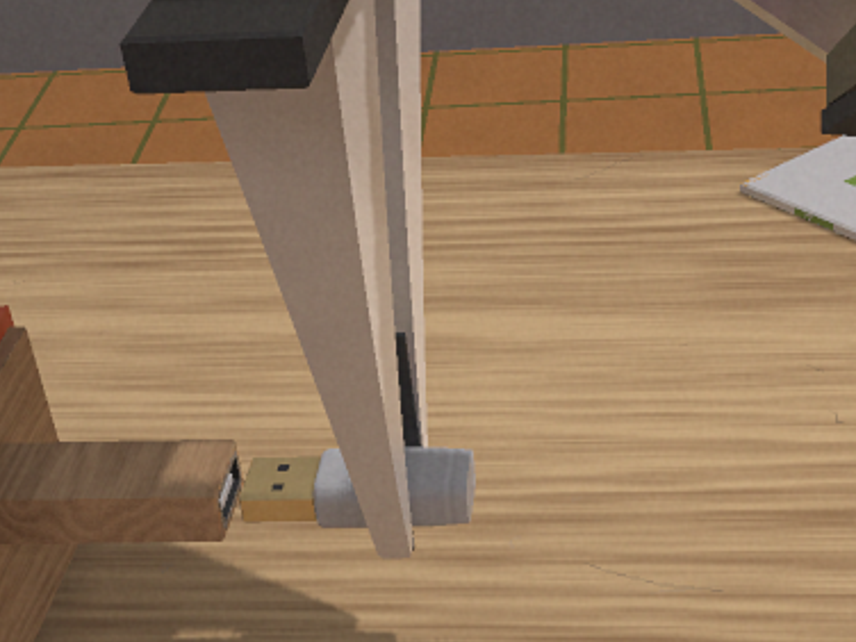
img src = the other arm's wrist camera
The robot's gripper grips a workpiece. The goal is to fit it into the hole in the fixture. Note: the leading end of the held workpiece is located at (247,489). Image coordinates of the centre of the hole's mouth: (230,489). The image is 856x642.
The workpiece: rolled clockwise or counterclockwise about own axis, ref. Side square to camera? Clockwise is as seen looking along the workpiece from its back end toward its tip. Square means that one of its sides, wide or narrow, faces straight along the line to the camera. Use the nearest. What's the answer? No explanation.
counterclockwise

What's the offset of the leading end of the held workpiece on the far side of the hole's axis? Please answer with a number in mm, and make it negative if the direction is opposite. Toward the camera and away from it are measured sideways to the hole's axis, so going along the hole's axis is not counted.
0

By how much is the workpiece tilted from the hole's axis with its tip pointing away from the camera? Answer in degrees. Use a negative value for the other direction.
-1.1

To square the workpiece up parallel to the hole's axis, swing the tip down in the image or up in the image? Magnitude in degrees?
0.0 deg

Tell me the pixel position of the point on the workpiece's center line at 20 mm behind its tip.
(371,487)

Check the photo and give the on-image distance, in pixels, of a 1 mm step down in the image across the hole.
6.3

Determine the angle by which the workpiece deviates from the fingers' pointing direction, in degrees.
91.0

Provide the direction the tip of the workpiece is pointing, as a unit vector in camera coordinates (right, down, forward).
[-1.00, 0.01, 0.06]

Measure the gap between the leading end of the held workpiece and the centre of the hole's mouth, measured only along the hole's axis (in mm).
3

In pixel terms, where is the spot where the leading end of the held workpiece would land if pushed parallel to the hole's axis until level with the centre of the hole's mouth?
(230,489)
